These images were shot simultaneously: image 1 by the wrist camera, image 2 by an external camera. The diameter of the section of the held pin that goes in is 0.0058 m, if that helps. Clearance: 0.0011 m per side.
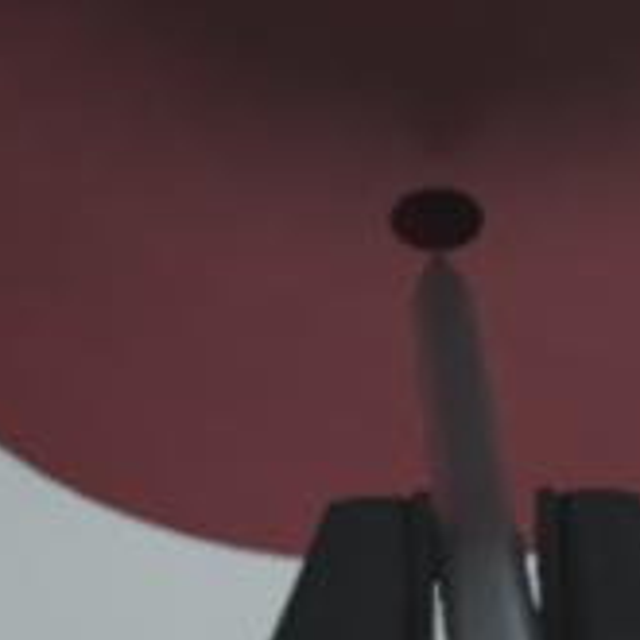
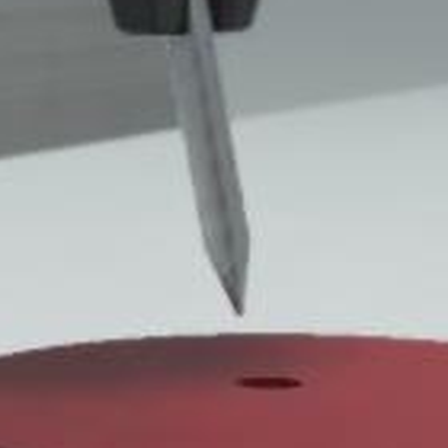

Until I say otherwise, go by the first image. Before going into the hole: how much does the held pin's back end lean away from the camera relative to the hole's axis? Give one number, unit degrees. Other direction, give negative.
-18
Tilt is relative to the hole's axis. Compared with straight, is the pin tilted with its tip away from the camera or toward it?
It's tilted with its tip away from the camera.
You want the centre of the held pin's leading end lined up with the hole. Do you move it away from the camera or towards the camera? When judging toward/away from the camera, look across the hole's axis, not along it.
away
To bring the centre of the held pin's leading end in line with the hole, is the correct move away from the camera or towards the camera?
away
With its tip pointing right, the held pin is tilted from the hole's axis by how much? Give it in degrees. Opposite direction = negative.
-4
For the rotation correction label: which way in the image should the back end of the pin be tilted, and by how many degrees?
Left, 4°
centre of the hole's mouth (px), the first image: [436, 220]
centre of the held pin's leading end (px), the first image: [435, 253]
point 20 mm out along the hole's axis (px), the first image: [439, 410]
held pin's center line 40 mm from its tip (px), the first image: [483, 579]
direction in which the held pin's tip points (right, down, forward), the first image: [-0.06, -0.59, 0.80]
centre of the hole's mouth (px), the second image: [269, 382]
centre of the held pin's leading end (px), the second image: [240, 315]
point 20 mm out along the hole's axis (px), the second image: [273, 215]
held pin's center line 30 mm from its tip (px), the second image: [195, 70]
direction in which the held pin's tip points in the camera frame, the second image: [0.18, 0.98, 0.02]
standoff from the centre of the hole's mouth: 7.6 mm
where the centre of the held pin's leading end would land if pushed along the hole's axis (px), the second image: [239, 378]
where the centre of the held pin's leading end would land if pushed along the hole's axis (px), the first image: [434, 183]
